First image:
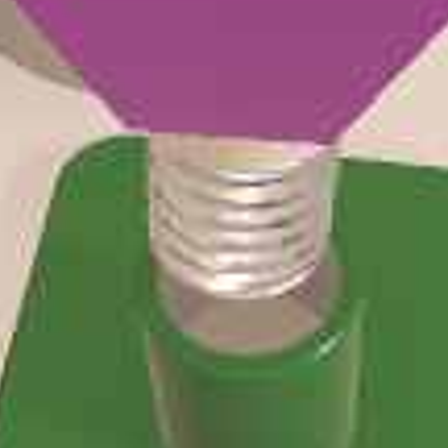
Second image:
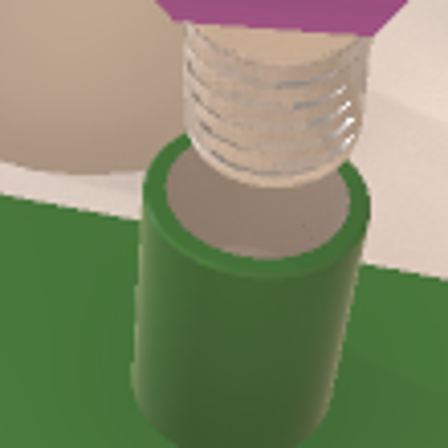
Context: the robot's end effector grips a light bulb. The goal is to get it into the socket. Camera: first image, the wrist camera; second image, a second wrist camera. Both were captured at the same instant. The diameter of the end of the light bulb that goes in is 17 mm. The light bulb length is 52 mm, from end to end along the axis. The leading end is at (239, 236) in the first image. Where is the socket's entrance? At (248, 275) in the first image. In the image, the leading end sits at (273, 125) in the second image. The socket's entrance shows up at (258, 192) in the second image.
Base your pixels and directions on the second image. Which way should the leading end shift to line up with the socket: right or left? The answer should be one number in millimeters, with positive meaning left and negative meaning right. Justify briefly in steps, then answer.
Leading end at (273, 125), socket at (258, 192)
Gap along the axis ≈ 8.0 mm
Pushed straight in, it lands at (264, 186)
Its miss has a component of 5.6 px right
Scale that way ≈ 10.11 px/mm
Offset = 5.6 / 10.11 = 0.6 mm
Final answer: 0.6

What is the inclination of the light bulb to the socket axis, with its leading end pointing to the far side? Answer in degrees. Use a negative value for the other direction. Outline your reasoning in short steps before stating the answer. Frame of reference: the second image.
Leading end at (273, 125)
10 mm back along its center line: (276, 48)
If it were straight, that would be at (285, 40)
The difference has a component of 8.7 px to the near side
At about 6.77 px/mm, that's 8.7 / 6.77 = 1.3 mm
Its top leans asin(1.3 / 10) = 7° that way, so its leading end points to the far side
Final answer: 7

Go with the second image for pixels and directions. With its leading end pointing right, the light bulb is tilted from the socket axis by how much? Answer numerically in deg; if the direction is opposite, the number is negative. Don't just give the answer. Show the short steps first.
Leading end at (273, 125)
10 mm back along its center line: (276, 48)
If it were straight, that would be at (285, 40)
The difference has a component of 7.3 px left
At about 11.18 px/mm, that's 7.3 / 11.18 = 0.7 mm
Its top leans asin(0.7 / 10) = 4° that way, so its leading end points right
Final answer: 4

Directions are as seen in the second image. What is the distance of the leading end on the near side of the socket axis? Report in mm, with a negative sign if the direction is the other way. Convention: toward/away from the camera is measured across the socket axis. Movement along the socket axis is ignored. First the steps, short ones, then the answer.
The second image: leading end at (273, 125), socket at (258, 192)
The first image: leading end at (239, 236), socket at (248, 275)
Let g be the gap along the axis, d the offset away from the second image's camera, and s the offset to the right in the second image
s ≈ 0.6 mm
In the second image it looks 6.5 mm out along the axis: 0.73 g + 0.68 d = 6.5
In the first image it looks 3.7 mm out along the axis: 0.56 g - 0.82 d + 0.12 s = 3.7
Solving: g = 8.0 mm, d = 1.0 mm
Final answer: -1.0
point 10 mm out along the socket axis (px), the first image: (245, 215)
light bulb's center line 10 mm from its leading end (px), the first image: (243, 158)
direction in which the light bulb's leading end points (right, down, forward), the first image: [-0.06, 0.59, 0.81]
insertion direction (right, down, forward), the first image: [0.02, 0.48, 0.88]
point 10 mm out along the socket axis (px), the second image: (268, 114)
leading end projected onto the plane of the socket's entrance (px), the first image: (242, 283)

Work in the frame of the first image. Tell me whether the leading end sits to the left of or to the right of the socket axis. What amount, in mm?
0.7 mm left

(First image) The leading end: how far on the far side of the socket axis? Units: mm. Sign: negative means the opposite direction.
-0.9

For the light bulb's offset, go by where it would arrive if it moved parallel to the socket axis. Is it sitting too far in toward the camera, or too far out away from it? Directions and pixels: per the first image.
Too far in toward the camera

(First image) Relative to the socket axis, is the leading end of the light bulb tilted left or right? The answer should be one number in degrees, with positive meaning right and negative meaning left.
-5

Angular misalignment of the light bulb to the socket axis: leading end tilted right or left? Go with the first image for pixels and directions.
left
